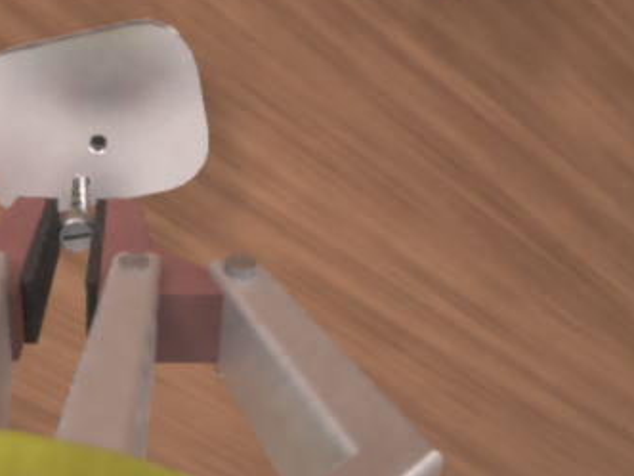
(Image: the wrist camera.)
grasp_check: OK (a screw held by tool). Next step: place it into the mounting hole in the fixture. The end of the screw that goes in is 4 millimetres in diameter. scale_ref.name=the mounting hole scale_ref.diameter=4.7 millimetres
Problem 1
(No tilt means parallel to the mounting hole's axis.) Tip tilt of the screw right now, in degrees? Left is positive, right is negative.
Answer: +4°
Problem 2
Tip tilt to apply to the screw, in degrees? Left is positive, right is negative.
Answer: -4°
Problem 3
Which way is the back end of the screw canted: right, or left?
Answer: It's canted right.
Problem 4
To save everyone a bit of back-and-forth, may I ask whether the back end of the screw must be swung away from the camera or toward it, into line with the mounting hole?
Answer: Toward
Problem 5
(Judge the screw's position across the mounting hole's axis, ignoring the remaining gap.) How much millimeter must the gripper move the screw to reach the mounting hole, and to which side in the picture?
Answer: 2.2 mm to the right
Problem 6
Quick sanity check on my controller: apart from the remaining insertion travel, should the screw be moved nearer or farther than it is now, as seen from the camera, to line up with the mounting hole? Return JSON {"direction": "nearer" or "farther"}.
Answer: {"direction": "farther"}
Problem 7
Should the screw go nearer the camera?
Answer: No
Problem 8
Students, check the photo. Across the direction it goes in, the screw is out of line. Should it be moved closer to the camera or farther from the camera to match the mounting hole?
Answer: Farther
